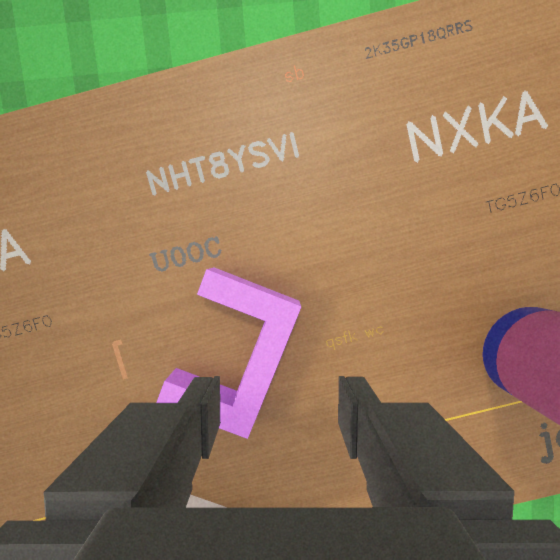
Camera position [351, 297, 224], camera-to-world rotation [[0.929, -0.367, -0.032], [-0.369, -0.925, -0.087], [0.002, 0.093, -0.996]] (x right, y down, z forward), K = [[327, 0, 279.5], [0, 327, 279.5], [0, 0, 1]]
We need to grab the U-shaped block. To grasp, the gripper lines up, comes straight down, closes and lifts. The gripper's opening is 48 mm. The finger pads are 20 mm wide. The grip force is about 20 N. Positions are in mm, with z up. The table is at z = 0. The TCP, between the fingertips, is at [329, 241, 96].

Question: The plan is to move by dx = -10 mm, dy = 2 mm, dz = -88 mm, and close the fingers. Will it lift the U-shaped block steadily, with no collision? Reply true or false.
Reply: true
